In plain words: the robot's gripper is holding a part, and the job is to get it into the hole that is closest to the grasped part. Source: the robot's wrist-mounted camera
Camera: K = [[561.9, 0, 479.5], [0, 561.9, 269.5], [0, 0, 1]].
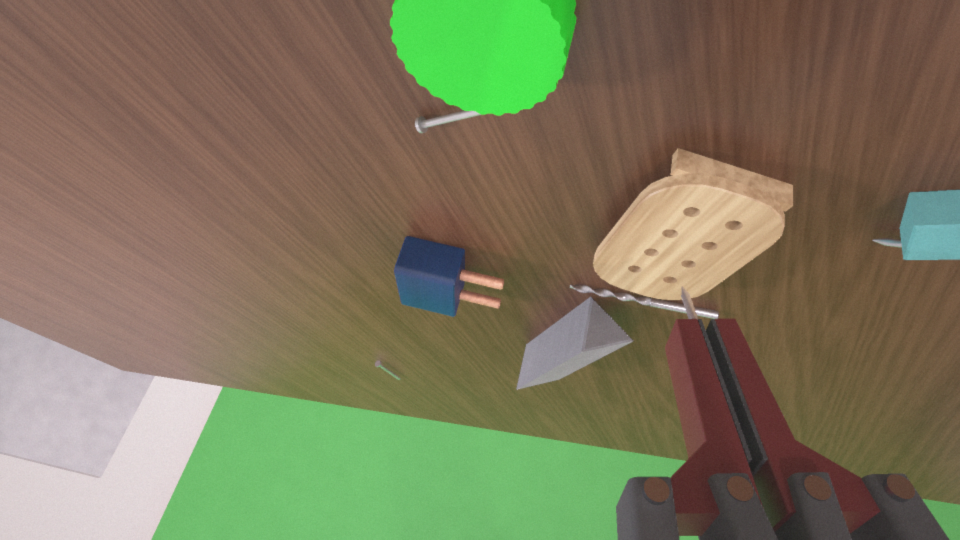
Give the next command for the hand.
Tilt the part's rear end 18° left and 12° farther from the camera, pivoting on its tip. Shift the part 4.1 mm closer to the camera. Then slide it straight in.
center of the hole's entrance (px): (691, 212)
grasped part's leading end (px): (682, 286)
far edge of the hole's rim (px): (691, 216)
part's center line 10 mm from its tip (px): (692, 316)
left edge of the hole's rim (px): (682, 211)
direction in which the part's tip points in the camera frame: [-0.01, -0.72, 0.69]
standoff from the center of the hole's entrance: 21.0 mm
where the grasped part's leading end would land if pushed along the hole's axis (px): (688, 220)
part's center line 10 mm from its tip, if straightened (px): (679, 320)
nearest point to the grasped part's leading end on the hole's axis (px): (685, 279)
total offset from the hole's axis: 4.2 mm
